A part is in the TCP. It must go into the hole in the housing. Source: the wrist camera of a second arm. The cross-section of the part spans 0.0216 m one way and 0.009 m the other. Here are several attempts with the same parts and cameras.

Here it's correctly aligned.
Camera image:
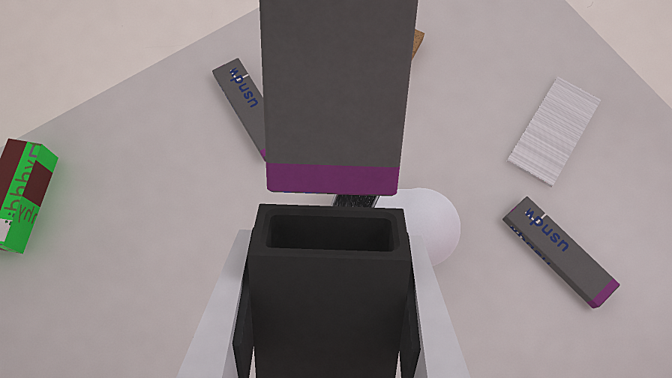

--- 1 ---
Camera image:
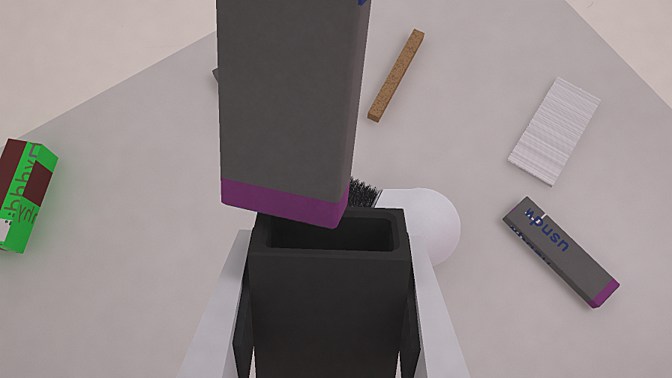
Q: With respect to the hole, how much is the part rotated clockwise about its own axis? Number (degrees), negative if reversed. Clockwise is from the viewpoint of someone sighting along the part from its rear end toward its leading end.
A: +14

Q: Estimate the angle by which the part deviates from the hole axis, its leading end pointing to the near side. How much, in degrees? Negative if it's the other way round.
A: +1

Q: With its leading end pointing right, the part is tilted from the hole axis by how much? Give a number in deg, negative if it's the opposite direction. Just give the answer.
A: -3

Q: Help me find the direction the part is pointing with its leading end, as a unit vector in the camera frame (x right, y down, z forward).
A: [-0.09, 0.85, 0.53]

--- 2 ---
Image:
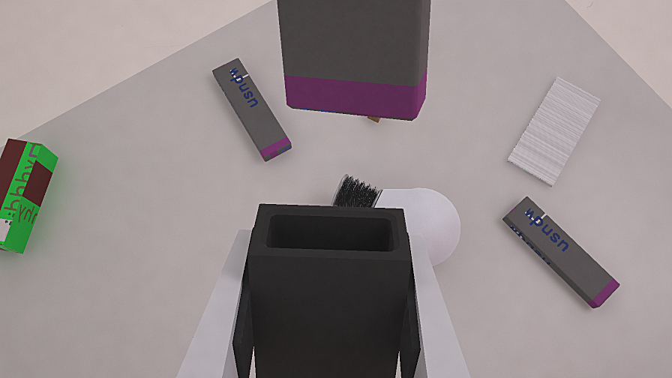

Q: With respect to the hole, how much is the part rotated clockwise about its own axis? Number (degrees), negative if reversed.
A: +17

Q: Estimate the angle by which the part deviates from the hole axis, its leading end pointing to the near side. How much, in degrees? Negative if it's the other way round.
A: 0

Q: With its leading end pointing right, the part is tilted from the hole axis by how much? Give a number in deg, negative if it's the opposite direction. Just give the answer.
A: +4

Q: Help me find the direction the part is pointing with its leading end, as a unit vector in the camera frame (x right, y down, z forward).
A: [0.04, 0.84, 0.54]

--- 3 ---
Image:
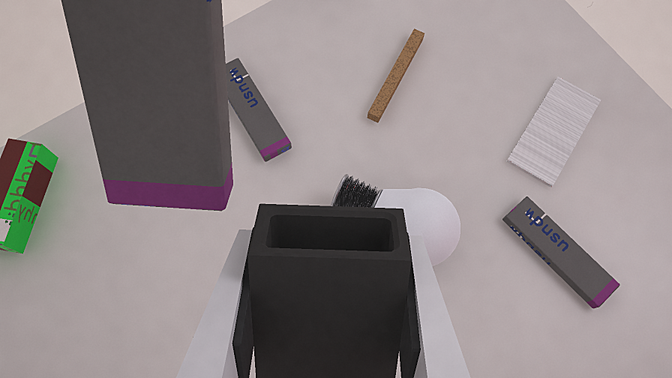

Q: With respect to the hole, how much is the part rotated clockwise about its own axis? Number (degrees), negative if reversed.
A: +1

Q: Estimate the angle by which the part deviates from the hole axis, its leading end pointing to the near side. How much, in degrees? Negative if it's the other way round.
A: -3

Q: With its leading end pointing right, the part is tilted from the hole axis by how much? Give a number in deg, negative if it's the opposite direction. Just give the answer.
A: -1

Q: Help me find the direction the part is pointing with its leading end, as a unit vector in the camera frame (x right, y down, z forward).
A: [-0.06, 0.81, 0.58]

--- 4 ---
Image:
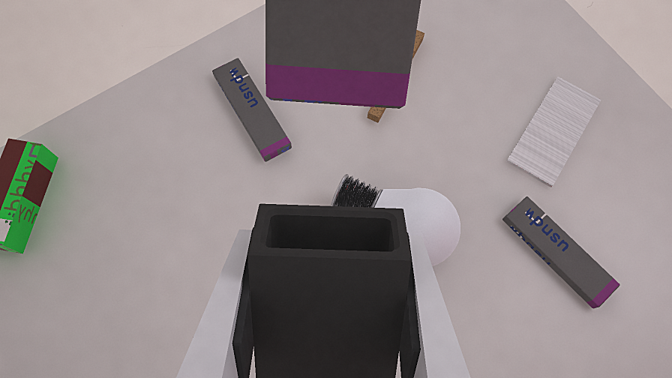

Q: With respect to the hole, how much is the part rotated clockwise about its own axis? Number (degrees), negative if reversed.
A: 0

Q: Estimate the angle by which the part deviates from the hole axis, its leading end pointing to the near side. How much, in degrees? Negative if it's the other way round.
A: -1

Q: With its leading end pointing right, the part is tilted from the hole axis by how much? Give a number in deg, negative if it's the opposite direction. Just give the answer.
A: -2

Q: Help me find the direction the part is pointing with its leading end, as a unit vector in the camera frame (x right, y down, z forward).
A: [-0.07, 0.83, 0.55]

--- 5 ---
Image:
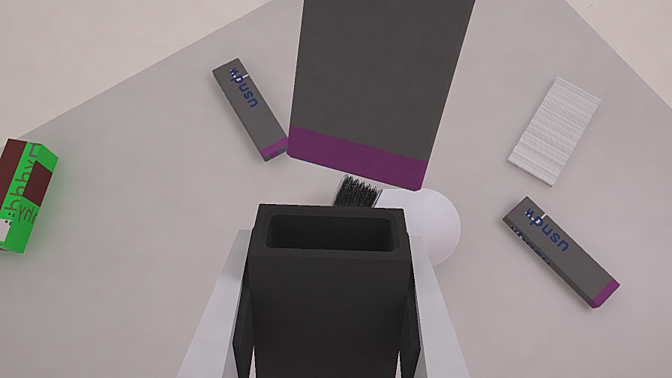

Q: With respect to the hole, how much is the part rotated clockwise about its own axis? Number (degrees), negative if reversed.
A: +14

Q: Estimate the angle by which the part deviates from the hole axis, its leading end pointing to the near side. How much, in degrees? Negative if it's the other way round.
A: -2

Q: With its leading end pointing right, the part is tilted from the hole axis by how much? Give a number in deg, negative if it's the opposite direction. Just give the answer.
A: -7

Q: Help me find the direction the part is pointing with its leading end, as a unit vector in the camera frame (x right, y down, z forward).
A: [-0.15, 0.81, 0.56]

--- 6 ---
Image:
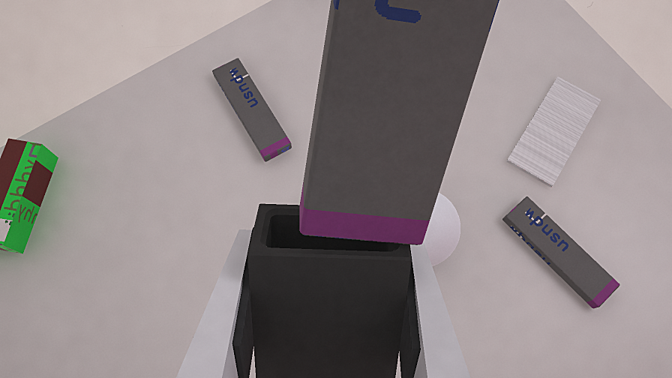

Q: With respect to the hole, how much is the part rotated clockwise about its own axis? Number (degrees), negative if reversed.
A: -4

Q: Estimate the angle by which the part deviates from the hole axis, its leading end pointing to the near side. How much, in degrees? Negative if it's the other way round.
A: 0

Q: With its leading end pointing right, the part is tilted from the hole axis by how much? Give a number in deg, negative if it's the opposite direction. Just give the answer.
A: -7

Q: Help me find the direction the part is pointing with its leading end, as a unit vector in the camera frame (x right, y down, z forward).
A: [-0.16, 0.83, 0.54]

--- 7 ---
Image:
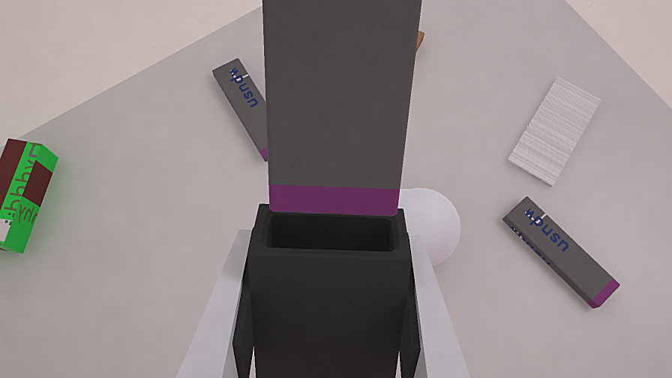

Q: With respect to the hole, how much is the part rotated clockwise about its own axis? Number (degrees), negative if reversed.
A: 0

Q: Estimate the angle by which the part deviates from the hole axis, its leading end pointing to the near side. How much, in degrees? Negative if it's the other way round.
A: 0

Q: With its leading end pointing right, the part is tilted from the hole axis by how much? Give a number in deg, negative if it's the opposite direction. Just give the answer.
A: 0

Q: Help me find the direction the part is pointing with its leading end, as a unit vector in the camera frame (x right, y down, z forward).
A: [-0.04, 0.84, 0.54]
